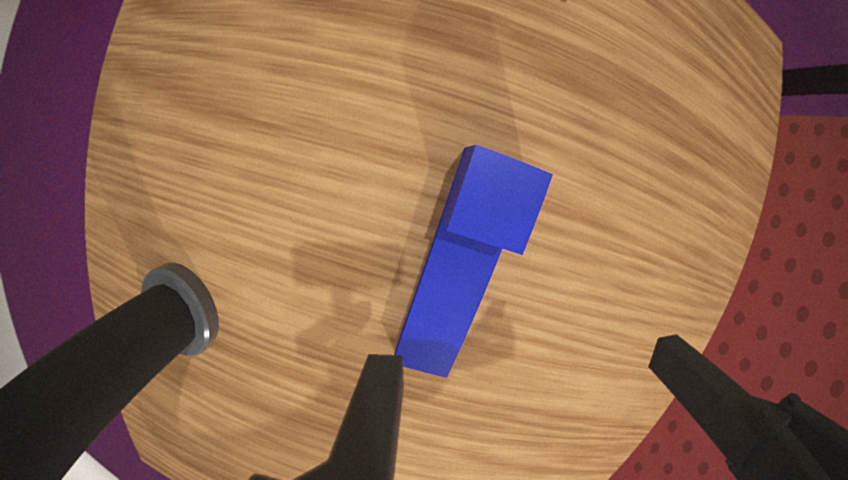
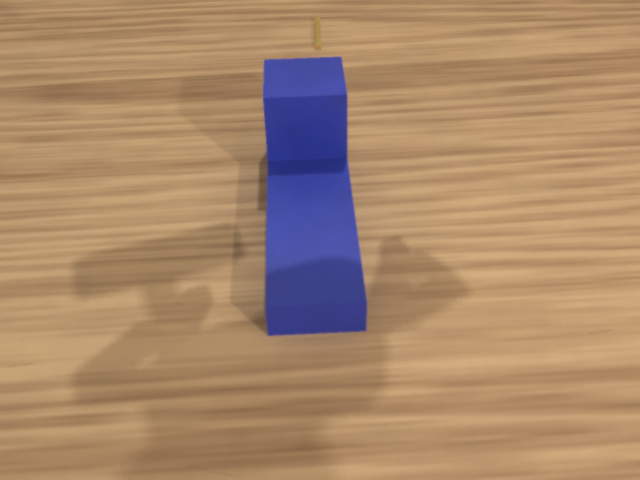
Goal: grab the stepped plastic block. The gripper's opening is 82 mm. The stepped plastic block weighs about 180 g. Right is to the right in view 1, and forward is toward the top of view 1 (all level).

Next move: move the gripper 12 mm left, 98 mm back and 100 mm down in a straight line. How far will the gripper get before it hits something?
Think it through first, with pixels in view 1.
Path of the gripper's tip: (544, 367) to (459, 394)
Height above the table: 145 mm to 45 mm
Nothing is in the way.
Answer: All the way
